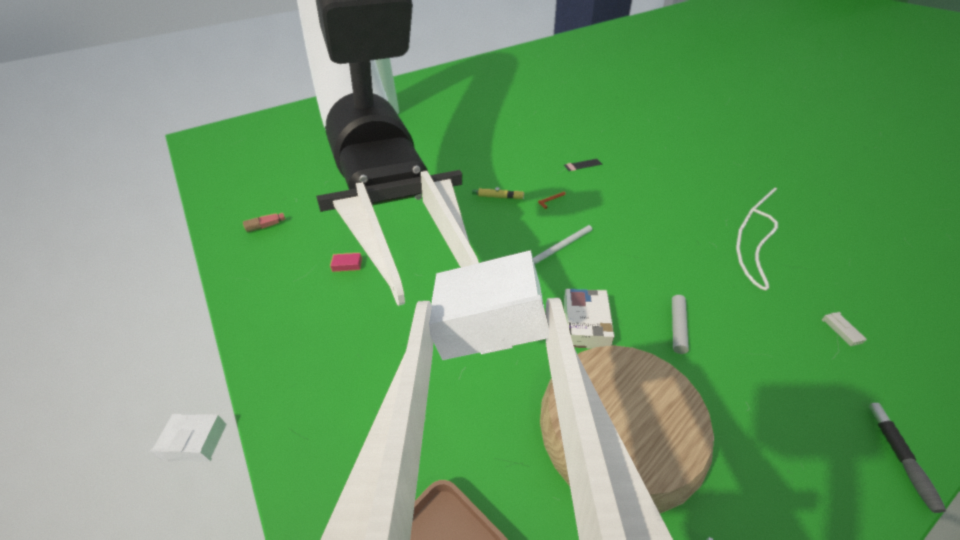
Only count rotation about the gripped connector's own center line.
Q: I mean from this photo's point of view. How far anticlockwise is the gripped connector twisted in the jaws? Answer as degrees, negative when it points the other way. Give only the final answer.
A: 15

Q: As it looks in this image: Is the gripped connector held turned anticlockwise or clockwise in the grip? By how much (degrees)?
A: Anticlockwise, 15°
